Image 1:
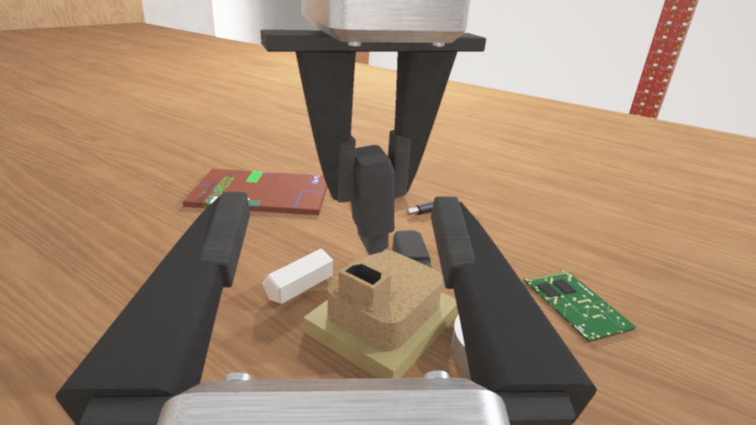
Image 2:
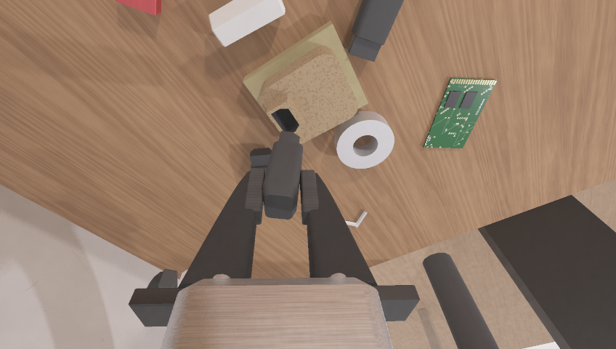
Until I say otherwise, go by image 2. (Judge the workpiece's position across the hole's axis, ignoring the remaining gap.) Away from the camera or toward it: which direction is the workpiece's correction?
Toward the camera.
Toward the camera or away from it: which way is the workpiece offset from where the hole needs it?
Away
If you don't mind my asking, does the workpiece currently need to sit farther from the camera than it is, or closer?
closer
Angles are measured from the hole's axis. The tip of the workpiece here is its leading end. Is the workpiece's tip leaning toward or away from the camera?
It's leaning toward the camera.
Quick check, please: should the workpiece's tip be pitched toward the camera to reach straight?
No
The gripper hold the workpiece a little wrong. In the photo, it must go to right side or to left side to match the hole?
Left side
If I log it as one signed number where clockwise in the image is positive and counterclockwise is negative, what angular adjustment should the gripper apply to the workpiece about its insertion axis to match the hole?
-34°
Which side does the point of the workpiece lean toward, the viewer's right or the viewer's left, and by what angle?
The viewer's right, 7°
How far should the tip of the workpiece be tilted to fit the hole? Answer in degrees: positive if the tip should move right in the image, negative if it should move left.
-7°
